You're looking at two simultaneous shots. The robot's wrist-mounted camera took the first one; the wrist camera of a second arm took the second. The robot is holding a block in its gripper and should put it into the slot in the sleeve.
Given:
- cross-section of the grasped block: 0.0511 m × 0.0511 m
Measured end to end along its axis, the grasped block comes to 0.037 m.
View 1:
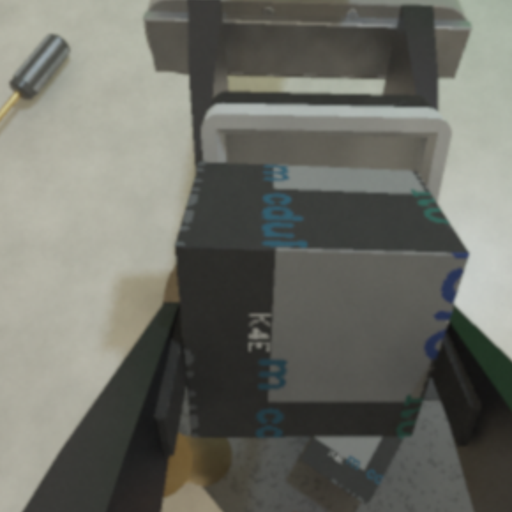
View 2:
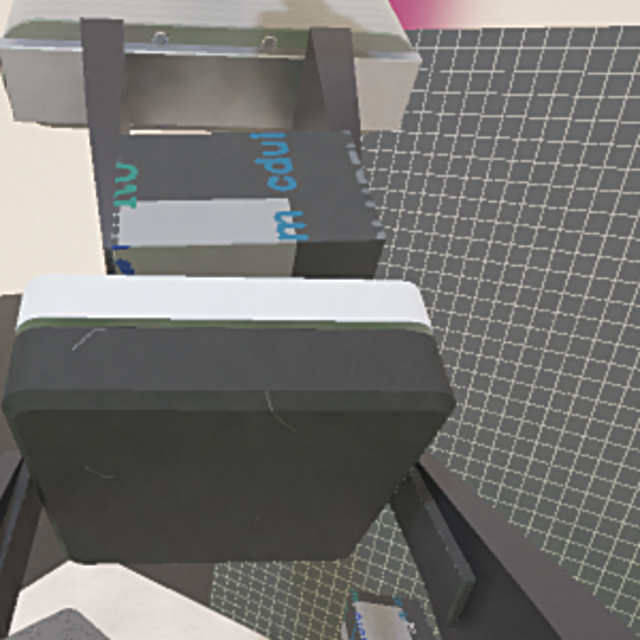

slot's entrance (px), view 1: (321, 227)
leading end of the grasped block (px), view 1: (302, 257)
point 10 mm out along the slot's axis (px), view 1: (324, 245)
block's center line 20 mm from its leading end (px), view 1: (307, 305)
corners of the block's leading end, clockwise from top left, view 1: (199, 161), (416, 170), (381, 331), (207, 329)
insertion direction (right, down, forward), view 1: [-0.04, -0.56, 0.83]
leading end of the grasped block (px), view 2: (242, 335)
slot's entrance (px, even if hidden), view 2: (215, 396)
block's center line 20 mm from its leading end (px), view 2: (235, 272)
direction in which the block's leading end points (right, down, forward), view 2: [0.06, 0.82, -0.56]
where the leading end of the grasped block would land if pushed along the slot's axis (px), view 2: (247, 395)
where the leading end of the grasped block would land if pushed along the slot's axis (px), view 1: (299, 226)
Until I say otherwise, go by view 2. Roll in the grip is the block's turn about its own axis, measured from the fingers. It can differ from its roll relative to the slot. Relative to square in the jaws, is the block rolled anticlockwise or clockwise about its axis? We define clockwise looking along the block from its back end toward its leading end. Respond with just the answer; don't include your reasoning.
clockwise
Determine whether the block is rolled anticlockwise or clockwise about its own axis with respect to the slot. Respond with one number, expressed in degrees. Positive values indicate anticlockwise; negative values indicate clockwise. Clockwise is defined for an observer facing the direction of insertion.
-2
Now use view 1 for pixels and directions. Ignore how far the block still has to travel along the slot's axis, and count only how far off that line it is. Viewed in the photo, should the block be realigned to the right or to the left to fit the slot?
Right
